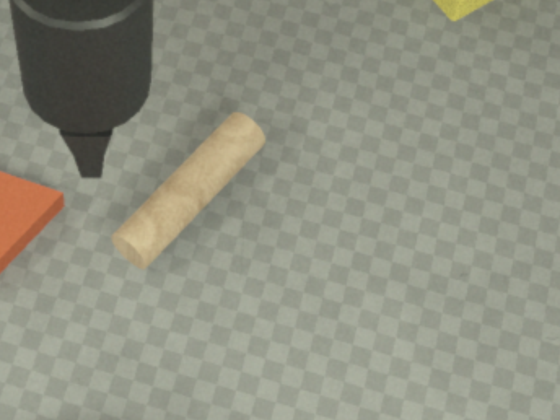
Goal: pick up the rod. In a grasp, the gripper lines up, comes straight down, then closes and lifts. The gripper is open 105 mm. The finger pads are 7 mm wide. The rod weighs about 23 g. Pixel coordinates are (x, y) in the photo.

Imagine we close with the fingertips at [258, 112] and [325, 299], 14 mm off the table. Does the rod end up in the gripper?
No.
